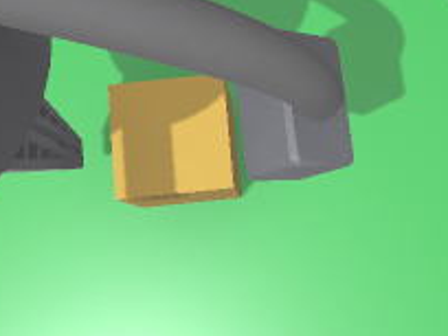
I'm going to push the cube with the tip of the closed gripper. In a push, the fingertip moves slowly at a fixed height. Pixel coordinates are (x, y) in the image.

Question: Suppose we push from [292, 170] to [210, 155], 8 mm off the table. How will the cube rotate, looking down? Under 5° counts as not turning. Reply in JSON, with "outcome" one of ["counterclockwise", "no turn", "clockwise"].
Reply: {"outcome": "no turn"}
